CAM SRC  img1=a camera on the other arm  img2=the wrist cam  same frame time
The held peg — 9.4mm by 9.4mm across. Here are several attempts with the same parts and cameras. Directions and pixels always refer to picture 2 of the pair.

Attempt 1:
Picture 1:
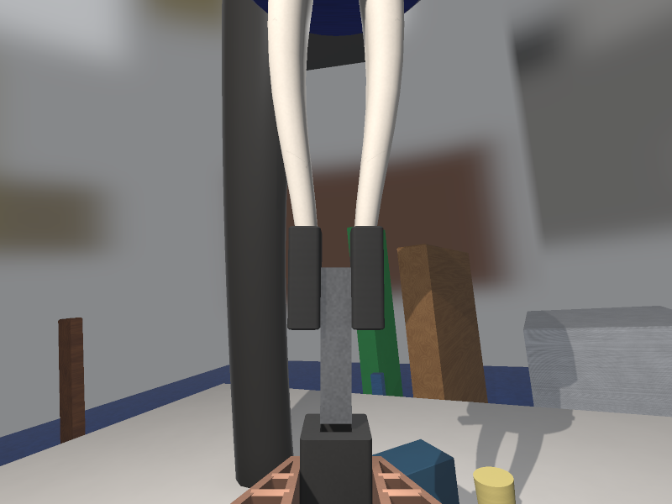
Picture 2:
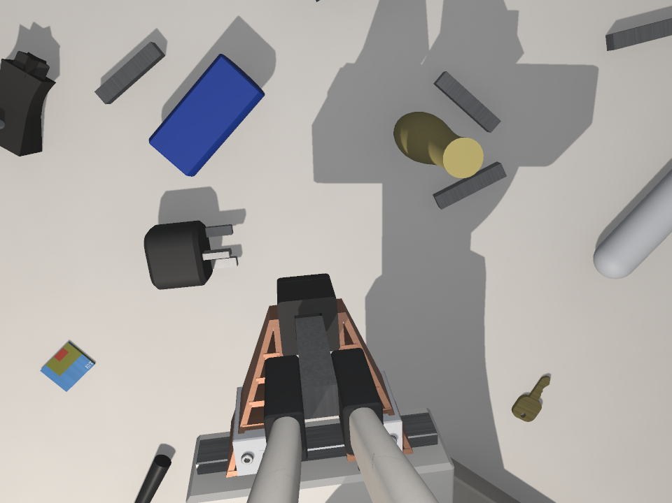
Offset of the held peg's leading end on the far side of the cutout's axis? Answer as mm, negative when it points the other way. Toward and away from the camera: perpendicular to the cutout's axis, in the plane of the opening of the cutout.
0
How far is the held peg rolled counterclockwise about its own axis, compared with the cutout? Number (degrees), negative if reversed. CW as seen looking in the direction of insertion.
0
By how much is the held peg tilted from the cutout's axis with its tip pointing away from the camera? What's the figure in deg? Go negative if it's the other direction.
0
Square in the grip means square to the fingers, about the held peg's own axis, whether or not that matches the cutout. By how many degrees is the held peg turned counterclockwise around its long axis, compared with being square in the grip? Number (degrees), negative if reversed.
0
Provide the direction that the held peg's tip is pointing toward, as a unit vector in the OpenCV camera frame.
[-0.11, -0.28, 0.95]

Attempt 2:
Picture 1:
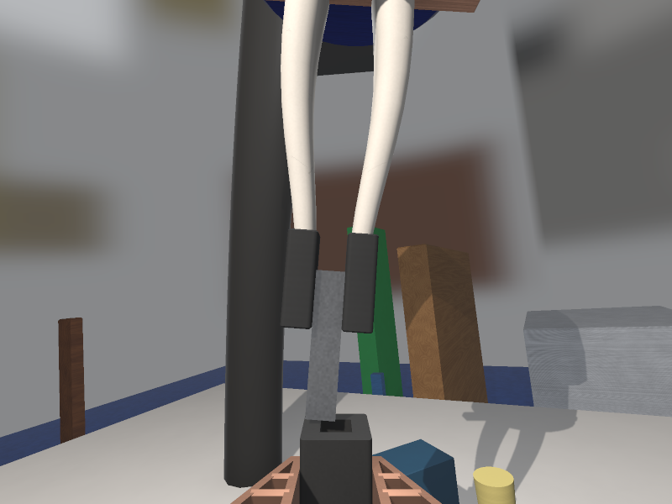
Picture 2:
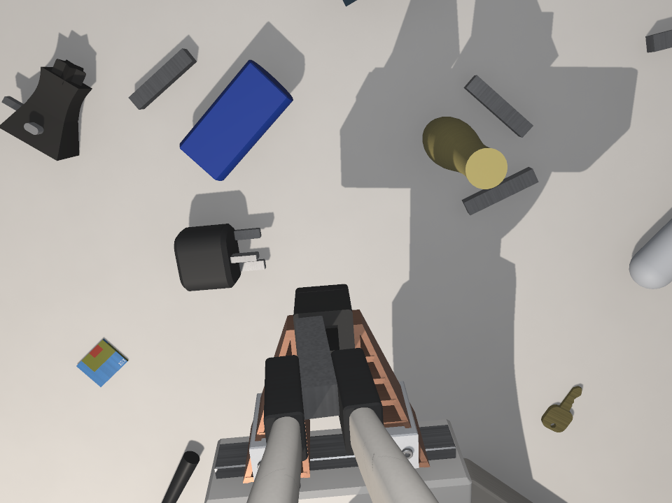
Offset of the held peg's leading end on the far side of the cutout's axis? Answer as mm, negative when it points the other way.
-4
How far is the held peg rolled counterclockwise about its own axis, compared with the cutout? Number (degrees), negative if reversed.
0
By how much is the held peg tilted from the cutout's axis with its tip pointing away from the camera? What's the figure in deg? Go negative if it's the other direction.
0
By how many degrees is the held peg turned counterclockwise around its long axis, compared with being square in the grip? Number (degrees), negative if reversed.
0
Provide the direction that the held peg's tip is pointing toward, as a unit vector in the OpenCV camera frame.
[-0.11, -0.28, 0.95]

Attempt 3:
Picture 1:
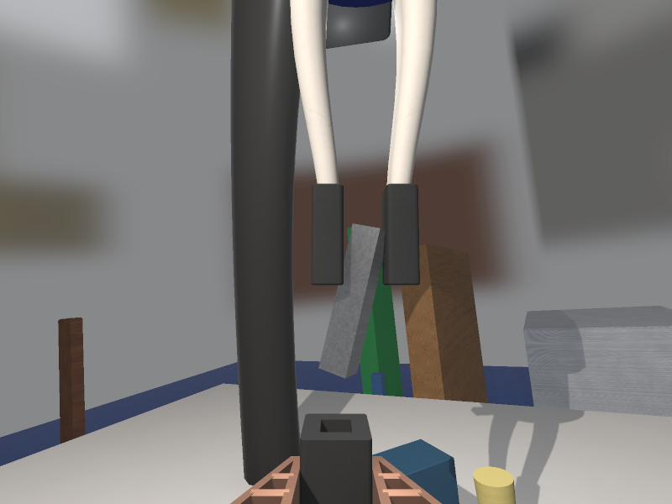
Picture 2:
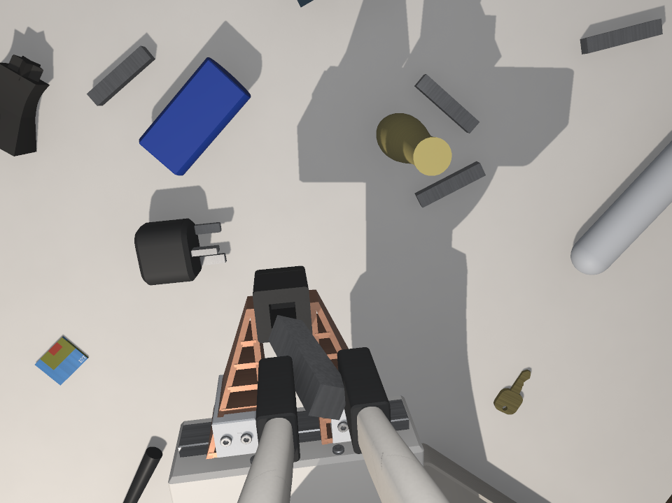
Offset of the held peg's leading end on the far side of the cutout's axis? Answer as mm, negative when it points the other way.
-1
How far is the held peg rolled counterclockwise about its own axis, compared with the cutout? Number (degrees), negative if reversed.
-25
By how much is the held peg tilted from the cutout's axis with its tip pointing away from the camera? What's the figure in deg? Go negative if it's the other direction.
-2
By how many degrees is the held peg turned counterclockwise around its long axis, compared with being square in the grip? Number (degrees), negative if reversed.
-25
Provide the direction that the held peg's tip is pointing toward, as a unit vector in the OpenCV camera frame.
[-0.34, -0.29, 0.90]

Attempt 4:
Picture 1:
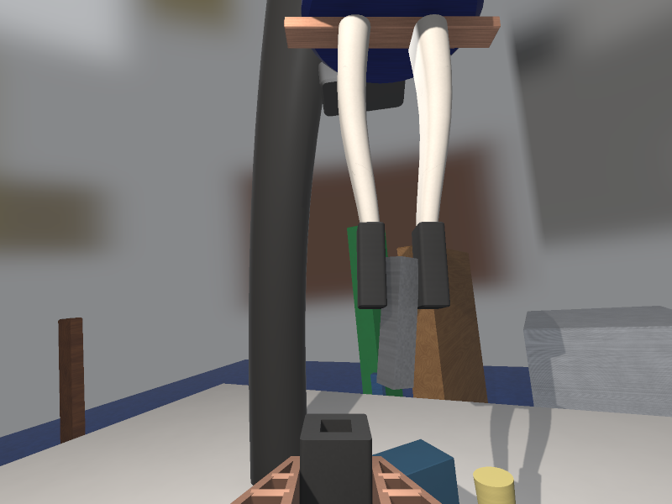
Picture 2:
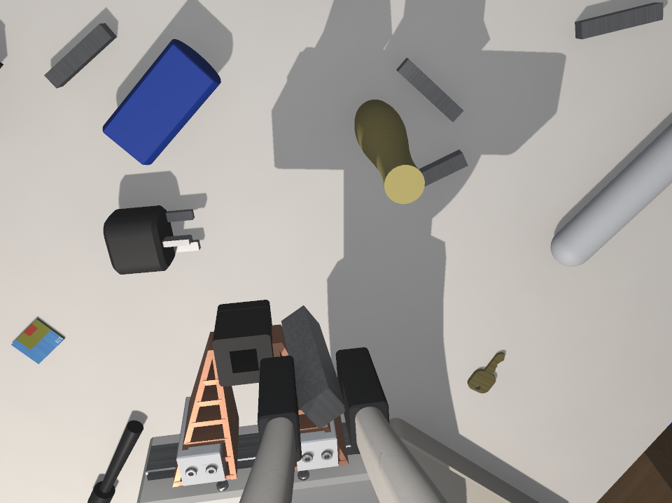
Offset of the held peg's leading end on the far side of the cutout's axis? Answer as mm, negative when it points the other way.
-20
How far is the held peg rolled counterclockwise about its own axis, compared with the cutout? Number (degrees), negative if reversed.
31
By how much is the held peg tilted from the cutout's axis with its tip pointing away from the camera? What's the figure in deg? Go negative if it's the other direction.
1
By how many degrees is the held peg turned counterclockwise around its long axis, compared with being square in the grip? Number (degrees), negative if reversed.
31
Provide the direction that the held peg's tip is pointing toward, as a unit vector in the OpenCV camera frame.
[-0.19, -0.38, 0.90]
